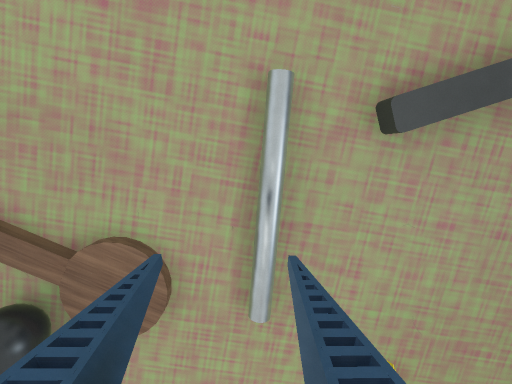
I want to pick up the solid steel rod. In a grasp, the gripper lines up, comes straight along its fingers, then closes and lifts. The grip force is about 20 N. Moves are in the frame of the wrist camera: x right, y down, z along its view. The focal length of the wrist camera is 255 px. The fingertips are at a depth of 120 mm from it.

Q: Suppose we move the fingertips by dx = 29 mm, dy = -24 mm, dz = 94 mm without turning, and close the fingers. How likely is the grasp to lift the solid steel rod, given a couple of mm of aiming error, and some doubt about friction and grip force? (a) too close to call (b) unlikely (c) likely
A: c
